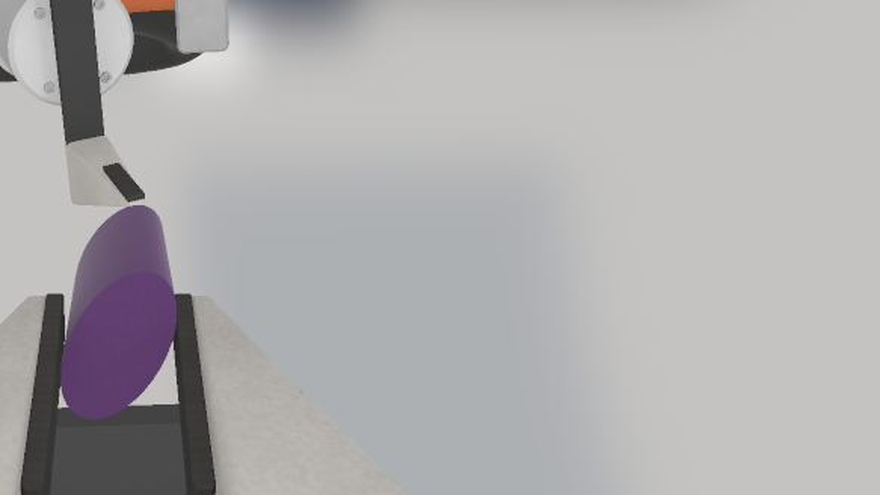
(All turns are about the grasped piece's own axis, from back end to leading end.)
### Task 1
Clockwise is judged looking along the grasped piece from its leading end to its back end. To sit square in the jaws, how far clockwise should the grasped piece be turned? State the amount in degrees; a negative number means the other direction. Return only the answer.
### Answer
28
